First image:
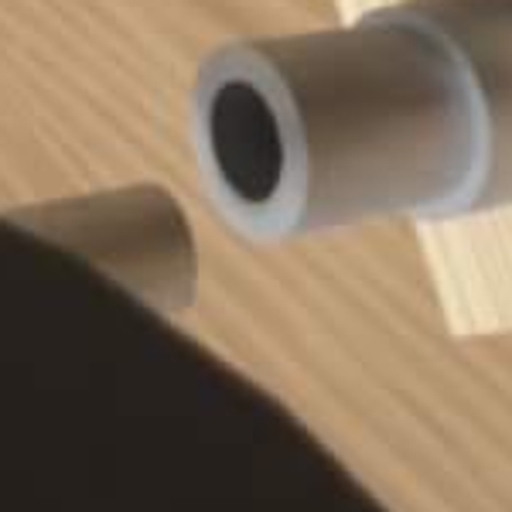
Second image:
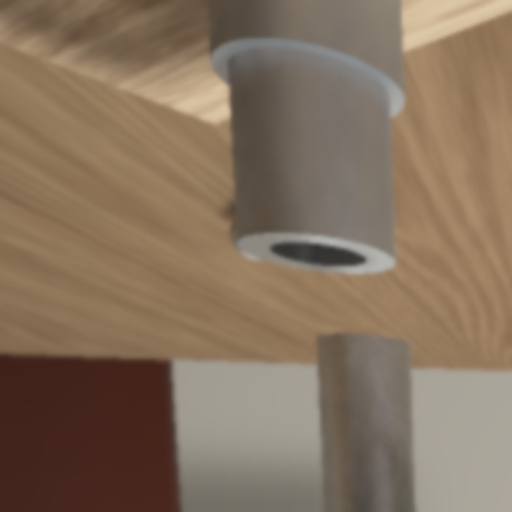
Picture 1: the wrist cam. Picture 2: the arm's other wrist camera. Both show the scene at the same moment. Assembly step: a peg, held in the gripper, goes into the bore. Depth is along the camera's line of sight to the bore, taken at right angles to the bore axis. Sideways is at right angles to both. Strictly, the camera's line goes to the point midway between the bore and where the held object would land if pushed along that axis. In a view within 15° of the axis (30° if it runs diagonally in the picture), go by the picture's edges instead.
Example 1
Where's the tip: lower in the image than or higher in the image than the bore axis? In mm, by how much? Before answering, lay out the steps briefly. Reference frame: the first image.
Tip at (161,247), bore at (244,140)
Gap along the axis ≈ 12.9 mm
Pushed straight in, it lands at (264,223)
Its miss has a component of 85.8 px toward the bottom of the picture
Scale that way ≈ 10.03 px/mm
Offset = 85.8 / 10.03 = 8.6 mm
So: lower, 8.6 mm

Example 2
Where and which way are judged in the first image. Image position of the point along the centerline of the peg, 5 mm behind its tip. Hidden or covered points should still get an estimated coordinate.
(118,256)

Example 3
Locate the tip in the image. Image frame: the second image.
(364,341)

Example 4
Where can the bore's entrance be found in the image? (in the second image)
(319,254)

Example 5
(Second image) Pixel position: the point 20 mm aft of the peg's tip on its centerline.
(369,480)

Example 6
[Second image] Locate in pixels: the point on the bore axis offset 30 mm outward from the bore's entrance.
(327,460)

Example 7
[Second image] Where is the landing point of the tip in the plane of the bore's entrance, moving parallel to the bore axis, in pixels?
(361,248)

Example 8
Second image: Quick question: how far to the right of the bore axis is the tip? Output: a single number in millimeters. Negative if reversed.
5.5

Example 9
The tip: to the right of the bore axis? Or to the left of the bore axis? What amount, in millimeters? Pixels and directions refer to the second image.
right, 5.5 mm
